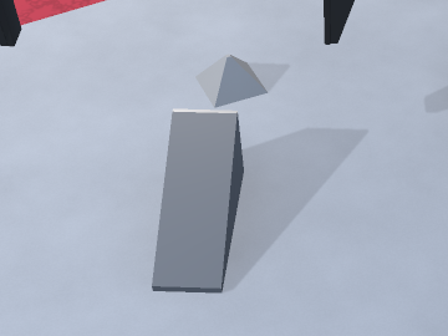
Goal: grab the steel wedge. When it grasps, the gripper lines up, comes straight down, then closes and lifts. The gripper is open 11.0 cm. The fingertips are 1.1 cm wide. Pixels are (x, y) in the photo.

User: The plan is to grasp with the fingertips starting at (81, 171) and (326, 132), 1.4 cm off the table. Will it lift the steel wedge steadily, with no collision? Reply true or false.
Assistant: true
